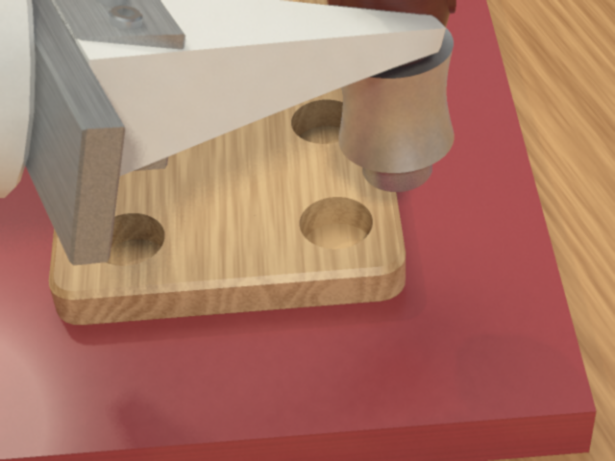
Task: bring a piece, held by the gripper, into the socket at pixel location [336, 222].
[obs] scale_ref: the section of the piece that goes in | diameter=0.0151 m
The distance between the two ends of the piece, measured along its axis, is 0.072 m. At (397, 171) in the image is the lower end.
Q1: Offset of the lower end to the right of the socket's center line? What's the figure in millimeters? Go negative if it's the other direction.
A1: 14
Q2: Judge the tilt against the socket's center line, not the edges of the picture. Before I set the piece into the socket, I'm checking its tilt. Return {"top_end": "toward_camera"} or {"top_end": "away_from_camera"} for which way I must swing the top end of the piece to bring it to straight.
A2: {"top_end": "toward_camera"}
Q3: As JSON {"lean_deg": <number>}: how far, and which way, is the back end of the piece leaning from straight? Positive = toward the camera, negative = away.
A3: {"lean_deg": -5.1}
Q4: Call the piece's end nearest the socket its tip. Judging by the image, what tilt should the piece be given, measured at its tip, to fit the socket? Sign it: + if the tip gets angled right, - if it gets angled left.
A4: -1.5°
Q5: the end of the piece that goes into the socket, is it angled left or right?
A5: right
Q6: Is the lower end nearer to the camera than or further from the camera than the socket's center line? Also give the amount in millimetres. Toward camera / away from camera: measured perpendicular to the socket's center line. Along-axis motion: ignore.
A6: 9 mm nearer
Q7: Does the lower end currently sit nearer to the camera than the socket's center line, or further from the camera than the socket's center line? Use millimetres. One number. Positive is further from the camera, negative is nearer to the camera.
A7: -9
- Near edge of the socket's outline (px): (336, 249)
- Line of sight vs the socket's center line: 44.9°
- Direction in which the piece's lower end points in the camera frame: [0.08, 0.76, 0.64]
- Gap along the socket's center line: 24 mm
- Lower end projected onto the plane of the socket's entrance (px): (397, 249)
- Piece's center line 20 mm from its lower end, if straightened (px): (397, 99)
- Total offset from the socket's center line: 17 mm
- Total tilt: 5.4°
